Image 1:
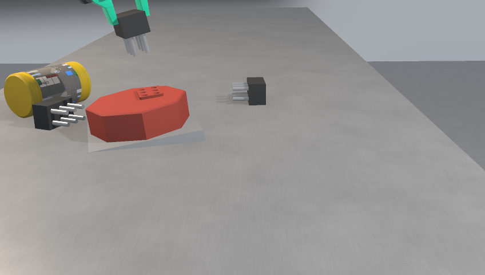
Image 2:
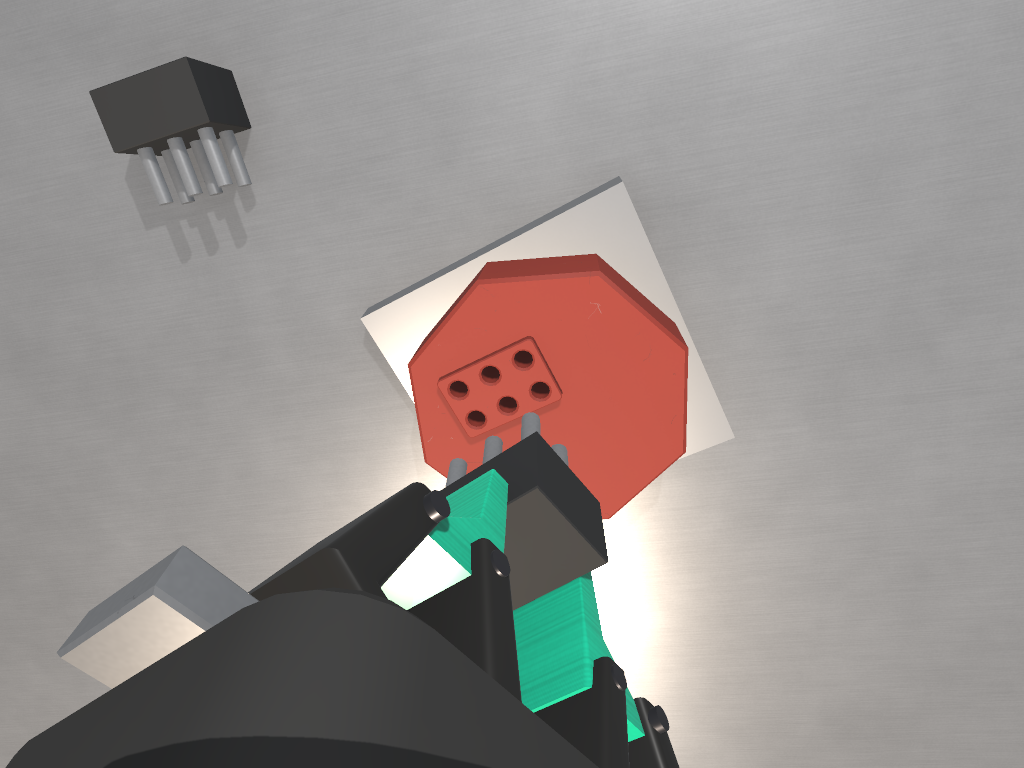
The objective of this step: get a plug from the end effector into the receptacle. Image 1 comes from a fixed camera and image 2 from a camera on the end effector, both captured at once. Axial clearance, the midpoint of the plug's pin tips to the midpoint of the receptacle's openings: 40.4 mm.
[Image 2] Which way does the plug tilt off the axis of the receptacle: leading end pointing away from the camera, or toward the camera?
toward

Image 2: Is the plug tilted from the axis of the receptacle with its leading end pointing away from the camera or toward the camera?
toward

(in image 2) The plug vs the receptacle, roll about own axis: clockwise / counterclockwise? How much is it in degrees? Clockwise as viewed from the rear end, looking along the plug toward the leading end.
counterclockwise, 9 deg

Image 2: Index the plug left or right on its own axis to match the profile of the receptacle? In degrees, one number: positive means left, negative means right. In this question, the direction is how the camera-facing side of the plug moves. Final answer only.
-9

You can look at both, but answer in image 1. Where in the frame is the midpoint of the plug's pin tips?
(138, 52)

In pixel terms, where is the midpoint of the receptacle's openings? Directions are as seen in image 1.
(149, 90)

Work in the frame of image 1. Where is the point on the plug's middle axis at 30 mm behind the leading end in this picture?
(129, 21)

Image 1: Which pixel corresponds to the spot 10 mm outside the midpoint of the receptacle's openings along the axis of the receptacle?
(147, 81)

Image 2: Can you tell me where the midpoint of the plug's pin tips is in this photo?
(507, 458)

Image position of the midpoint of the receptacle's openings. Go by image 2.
(499, 390)

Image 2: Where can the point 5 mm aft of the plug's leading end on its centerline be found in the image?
(507, 469)

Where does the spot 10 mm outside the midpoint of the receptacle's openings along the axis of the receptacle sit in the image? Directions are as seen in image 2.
(495, 403)

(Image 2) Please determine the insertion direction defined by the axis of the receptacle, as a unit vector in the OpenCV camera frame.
[0.08, -0.40, 0.91]

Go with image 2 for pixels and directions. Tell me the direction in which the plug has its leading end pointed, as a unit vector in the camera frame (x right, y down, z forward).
[0.03, -0.49, 0.87]

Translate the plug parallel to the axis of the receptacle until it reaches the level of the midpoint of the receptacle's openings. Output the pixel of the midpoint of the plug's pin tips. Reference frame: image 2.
(519, 394)

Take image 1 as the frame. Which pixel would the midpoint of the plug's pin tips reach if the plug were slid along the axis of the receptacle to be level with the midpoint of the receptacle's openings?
(145, 92)
